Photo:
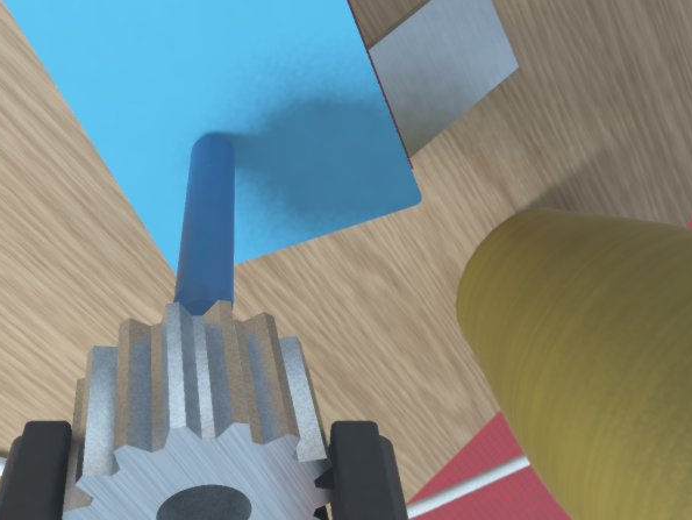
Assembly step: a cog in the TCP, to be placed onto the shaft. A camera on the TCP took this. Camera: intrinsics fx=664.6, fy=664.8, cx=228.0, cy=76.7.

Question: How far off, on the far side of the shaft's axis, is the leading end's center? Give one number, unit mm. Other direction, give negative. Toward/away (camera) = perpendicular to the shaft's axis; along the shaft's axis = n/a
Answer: 0.0
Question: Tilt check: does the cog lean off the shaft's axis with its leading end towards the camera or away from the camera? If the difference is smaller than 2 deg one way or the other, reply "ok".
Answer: ok
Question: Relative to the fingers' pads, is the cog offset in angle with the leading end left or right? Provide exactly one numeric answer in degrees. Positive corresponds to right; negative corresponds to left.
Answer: -7
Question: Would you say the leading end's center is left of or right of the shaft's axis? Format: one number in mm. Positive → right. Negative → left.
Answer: -0.6
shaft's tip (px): (202, 314)
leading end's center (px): (194, 385)
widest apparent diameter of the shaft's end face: 40 px
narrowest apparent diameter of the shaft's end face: 29 px
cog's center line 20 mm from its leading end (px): (203, 509)
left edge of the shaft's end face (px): (183, 312)
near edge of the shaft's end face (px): (203, 299)
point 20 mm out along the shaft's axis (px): (196, 410)
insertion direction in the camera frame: [0.02, -0.46, 0.89]
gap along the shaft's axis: 15.5 mm
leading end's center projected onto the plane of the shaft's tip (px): (199, 313)
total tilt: 7 deg
